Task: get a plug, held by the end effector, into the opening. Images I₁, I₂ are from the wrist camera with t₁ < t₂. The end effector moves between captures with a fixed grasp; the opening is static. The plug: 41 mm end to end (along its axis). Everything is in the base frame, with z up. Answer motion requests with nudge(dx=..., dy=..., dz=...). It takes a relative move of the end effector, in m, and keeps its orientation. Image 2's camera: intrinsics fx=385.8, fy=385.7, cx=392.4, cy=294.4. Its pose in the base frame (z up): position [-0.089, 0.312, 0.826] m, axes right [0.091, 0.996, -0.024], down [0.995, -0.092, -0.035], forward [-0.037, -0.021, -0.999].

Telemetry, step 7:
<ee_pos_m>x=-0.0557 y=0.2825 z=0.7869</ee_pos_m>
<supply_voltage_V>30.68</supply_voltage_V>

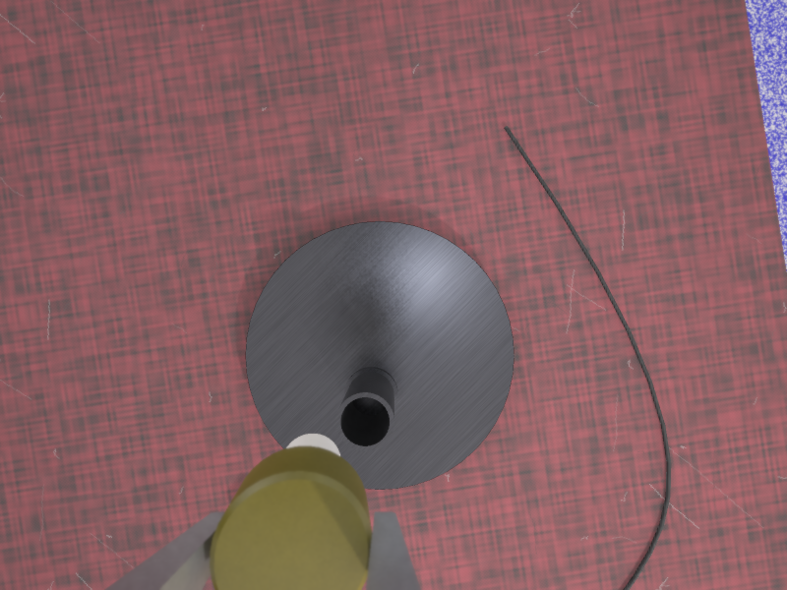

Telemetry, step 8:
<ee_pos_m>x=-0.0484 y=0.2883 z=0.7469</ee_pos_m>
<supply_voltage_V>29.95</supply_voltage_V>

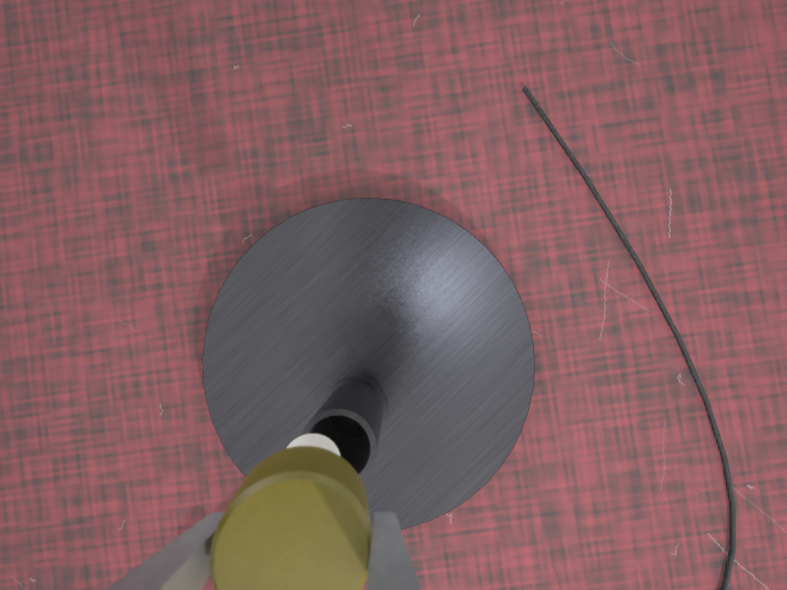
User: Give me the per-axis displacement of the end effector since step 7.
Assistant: x=0.0073 y=0.0058 z=-0.0400
